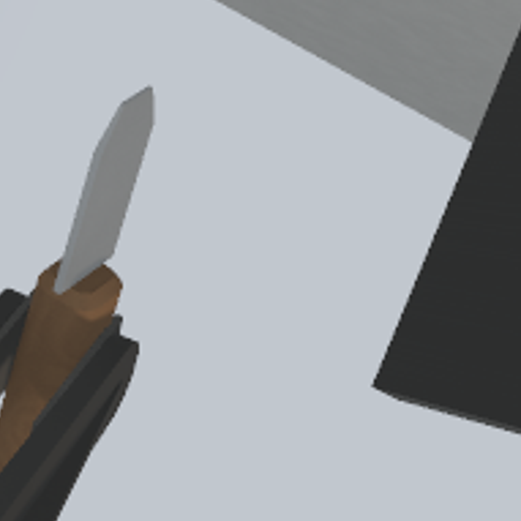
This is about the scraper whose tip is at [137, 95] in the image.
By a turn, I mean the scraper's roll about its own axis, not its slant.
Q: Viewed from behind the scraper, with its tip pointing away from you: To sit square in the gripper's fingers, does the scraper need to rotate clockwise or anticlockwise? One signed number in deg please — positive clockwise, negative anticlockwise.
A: 11

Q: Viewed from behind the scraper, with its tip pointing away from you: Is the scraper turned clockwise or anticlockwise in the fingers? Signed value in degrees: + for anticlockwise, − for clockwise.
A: 11

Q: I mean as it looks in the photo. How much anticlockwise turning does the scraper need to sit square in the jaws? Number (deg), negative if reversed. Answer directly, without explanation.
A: 11
